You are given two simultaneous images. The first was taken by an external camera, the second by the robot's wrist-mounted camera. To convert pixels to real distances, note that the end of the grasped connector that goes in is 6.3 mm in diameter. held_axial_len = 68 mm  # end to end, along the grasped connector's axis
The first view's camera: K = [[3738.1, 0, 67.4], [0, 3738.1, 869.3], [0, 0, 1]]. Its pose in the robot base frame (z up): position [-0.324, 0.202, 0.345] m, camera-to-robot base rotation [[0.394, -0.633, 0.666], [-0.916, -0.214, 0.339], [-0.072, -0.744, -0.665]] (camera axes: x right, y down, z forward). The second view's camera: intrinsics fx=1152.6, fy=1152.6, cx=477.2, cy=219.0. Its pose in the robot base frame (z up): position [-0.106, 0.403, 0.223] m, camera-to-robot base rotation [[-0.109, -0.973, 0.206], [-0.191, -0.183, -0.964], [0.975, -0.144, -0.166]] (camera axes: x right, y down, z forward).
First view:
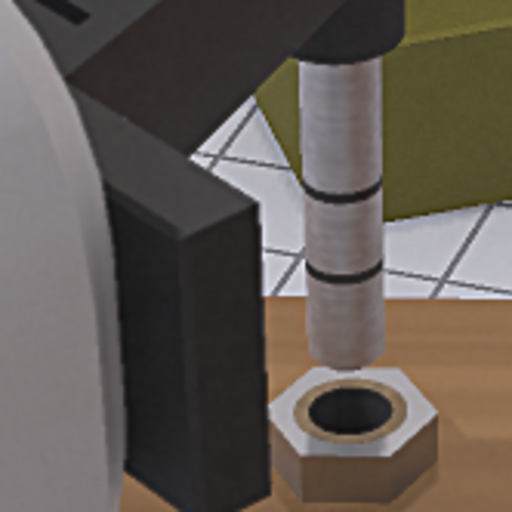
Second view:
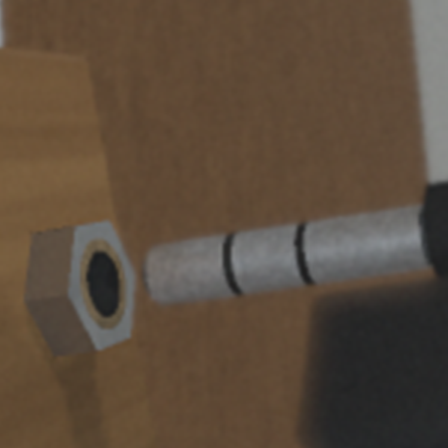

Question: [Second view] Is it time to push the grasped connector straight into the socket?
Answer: Yes. It's lined up and straight, so push it straight in.
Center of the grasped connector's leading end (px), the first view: [346, 356]
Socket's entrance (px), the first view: [350, 411]
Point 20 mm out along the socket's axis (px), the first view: [345, 204]
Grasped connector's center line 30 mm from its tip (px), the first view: [338, 31]
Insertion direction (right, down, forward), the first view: [0.07, 0.74, 0.66]
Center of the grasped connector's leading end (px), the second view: [152, 276]
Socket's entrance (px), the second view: [103, 284]
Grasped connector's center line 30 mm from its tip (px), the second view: [436, 235]
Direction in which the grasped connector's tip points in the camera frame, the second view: [-0.98, 0.14, 0.17]
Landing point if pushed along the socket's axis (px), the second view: [103, 284]
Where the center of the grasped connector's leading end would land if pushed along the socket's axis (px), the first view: [348, 411]
